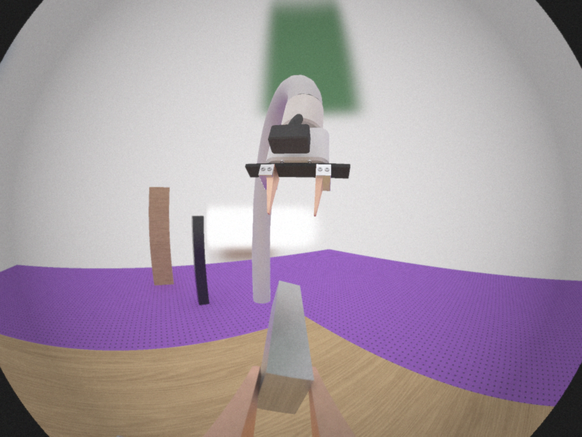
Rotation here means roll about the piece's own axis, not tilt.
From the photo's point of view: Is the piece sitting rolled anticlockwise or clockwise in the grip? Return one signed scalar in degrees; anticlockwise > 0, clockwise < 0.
-15
